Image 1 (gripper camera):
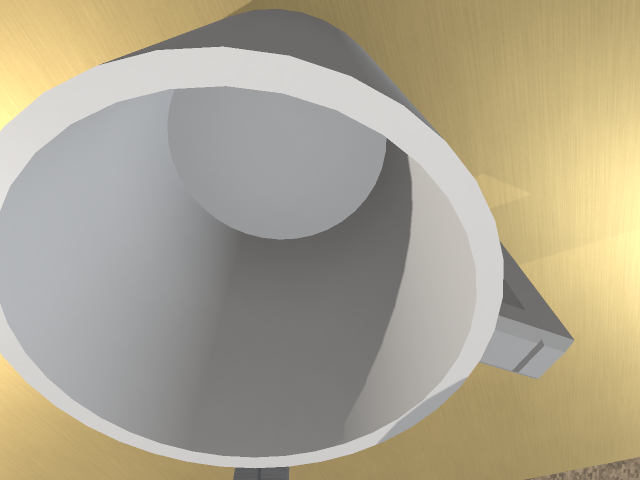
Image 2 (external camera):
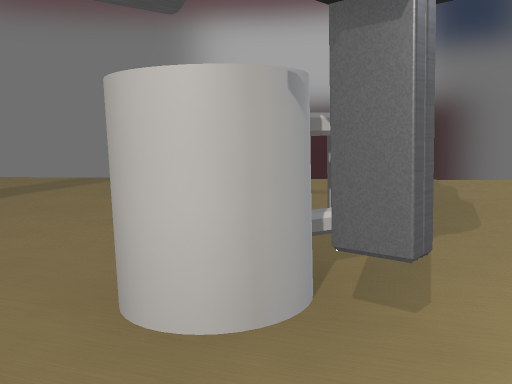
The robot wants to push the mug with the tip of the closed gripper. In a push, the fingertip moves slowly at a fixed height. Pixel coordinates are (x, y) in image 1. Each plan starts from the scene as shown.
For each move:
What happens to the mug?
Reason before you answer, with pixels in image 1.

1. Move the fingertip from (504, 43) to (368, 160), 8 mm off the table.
Center of mass: (295, 199)
Looking along the push, its line passes 14 mm left of the center of mass.
Pushing on the left turns it clockwise.
Answer: It slides, and turns clockwise by about 25° (seen from above).

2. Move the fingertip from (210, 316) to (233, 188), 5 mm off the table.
Center of mass: (295, 199)
Looking along the push, its line passes 17 mm left of the center of mass.
Pushing on the left turns it clockwise.
Answer: It slides, and turns clockwise by about 10° (seen from above).
